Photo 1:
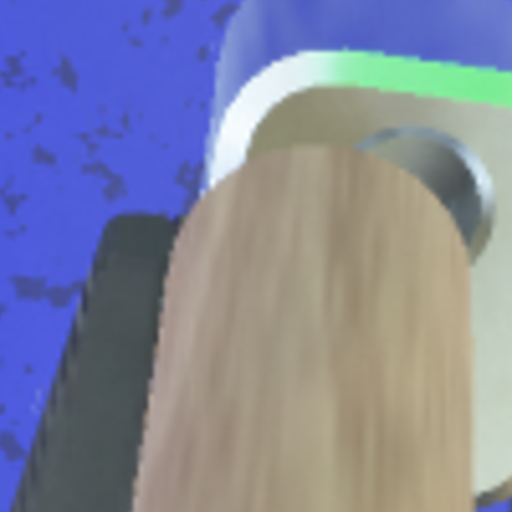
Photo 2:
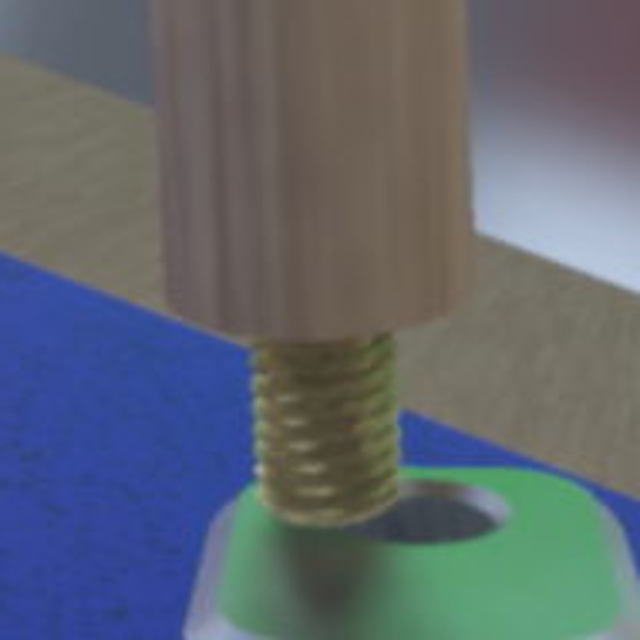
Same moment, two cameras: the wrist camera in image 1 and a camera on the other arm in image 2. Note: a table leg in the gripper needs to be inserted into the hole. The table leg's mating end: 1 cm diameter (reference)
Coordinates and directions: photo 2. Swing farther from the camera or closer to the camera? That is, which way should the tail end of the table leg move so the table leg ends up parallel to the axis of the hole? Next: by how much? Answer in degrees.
Farther, 5 degrees
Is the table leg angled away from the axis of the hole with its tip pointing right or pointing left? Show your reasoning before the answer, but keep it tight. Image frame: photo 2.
Tip at [330, 496]
30 mm back along its center line: [311, 63]
If it were straight, that would be at [330, 55]
The difference has a component of 17.7 px left
At about 15.64 px/mm, that's 17.7 / 15.64 = 1.1 mm
Its tail end leans asin(1.1 / 30) = 2° that way, so its tip points right
Answer: Right
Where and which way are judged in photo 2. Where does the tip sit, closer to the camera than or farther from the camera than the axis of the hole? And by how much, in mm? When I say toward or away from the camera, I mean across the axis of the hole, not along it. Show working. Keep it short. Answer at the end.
Photo 2: tip at [330, 496], hole at [420, 510]
Photo 1: tip at [325, 211], hole at [409, 209]
Let g be the gap along the axis, d the offset away from photo 2's camera, and s the offset to the right in photo 2
s ≈ -6.1 mm
In photo 2 it looks 0.9 mm out along the axis: 0.93 g + 0.36 d + 0.01 s = 0.9
In photo 1 it looks -1.0 mm out along the axis: 0.27 g - 0.91 d + 0.32 s = -1.0
Solving: g = 1.3 mm, d = -0.7 mm
Answer: Closer, 0.7 mm
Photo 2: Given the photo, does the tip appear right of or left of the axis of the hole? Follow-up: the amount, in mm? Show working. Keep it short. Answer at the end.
Tip at [330, 496], hole at [420, 510]
Gap along the axis ≈ 1.3 mm
Pushed straight in, it lands at [330, 513]
Its miss has a component of 90.0 px left
Scale that way ≈ 14.74 px/mm
Offset = 90.0 / 14.74 = 6.1 mm
Answer: Left, 6.1 mm
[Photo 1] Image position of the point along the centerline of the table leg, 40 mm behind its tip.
[308, 442]
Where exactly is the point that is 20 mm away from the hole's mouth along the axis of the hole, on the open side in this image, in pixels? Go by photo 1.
[425, 289]
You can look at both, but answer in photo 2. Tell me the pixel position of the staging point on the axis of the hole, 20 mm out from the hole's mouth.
[422, 223]
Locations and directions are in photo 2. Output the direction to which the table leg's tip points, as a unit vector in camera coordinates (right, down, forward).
[0.03, 0.96, 0.28]
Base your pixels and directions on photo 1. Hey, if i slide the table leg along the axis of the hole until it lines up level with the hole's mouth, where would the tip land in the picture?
[324, 207]
